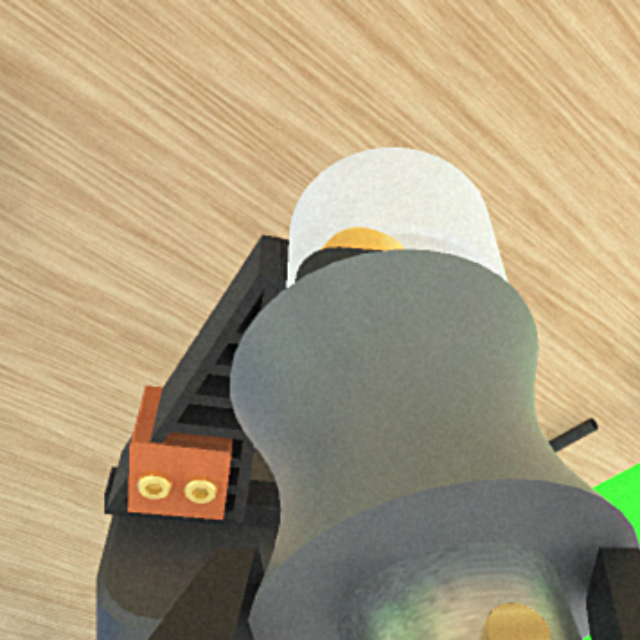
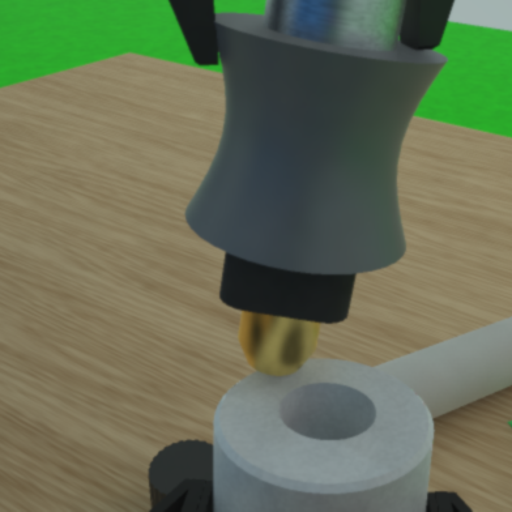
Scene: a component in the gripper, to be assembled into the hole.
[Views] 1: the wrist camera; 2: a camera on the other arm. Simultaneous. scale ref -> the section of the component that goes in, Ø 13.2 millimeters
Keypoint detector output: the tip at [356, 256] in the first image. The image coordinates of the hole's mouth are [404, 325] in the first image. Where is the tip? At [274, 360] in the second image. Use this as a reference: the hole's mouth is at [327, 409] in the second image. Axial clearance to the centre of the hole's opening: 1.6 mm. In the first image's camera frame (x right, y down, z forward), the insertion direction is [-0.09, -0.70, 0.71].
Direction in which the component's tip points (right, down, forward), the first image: [-0.21, -0.71, 0.67]
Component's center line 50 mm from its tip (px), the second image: [324, 67]
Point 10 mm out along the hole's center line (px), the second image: [330, 352]
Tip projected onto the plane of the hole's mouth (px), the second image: [273, 368]
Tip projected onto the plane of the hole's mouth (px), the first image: [355, 250]
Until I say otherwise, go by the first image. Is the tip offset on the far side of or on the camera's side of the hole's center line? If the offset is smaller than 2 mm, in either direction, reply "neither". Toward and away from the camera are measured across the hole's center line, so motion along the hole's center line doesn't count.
Camera's side
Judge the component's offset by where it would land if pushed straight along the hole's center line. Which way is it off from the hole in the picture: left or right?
Left
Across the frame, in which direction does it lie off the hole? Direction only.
left
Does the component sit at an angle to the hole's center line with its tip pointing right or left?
Left
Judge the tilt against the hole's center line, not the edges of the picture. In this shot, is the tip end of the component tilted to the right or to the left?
It's tilted to the left.
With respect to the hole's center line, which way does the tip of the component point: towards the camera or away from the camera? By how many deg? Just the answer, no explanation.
Towards, 2°
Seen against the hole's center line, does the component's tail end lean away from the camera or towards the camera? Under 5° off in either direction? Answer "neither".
neither
